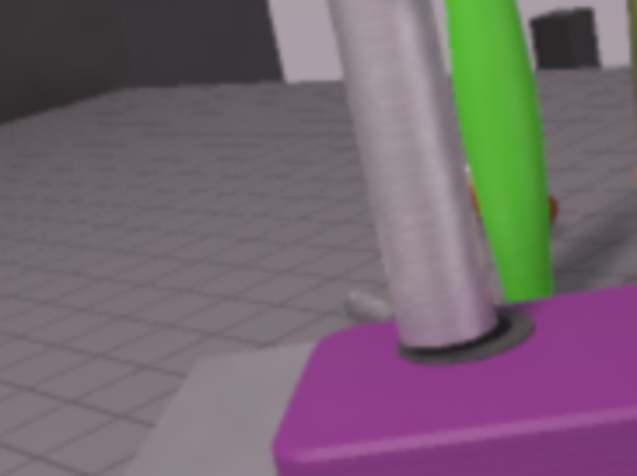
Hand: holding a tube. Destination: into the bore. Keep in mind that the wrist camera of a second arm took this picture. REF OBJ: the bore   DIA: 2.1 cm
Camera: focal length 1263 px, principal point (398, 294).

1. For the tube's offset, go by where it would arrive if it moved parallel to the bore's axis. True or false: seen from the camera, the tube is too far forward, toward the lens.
True
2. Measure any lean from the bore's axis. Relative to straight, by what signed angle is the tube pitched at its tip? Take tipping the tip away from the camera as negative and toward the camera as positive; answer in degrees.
+4.7°
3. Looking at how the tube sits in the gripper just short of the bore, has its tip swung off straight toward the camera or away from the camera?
Its tip has swung 4.7° toward the camera.
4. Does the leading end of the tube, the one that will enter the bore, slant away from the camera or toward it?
toward
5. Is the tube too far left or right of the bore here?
left
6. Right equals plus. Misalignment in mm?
-3.2 mm
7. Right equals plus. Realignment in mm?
3.2 mm
